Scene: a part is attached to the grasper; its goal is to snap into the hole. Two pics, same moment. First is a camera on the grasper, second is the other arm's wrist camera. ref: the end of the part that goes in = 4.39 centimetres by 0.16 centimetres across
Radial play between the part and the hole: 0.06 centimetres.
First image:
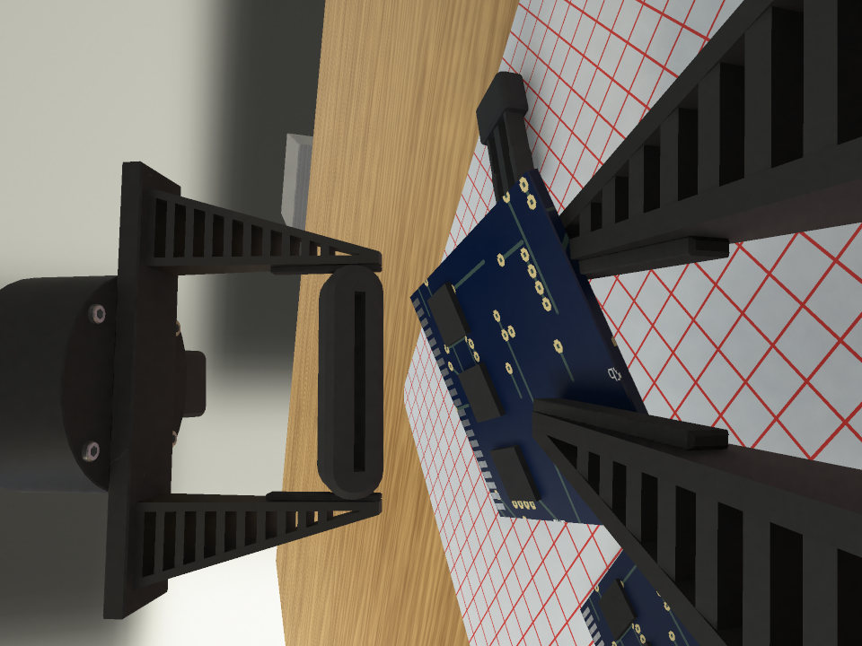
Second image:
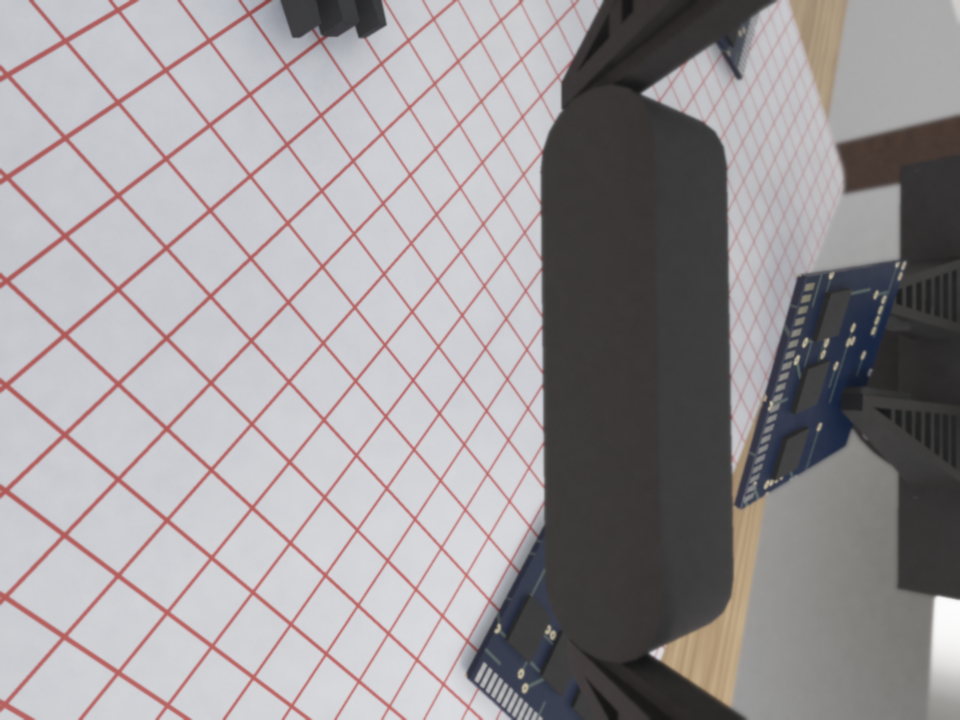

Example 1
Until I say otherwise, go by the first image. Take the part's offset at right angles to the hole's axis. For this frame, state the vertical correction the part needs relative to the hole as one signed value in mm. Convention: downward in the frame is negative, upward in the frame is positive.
+5 mm
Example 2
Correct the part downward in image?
No
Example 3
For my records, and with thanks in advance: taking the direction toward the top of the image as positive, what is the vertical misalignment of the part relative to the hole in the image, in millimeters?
-5 mm
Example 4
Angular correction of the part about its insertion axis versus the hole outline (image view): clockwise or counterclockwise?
clockwise
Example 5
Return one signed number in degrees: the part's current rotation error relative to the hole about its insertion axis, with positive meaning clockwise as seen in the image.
-20
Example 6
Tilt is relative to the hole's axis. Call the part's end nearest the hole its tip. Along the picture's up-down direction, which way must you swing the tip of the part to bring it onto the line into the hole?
Upward
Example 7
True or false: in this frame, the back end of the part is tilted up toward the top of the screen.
True
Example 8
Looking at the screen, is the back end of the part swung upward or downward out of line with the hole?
upward
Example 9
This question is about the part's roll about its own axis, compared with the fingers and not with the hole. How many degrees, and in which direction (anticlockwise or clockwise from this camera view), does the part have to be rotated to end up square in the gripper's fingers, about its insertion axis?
20°, clockwise
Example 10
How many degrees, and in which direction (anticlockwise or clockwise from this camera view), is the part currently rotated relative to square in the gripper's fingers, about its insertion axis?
20°, anticlockwise
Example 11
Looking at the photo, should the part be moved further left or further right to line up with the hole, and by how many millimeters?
Further left, 10 mm
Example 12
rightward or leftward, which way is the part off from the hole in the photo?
rightward
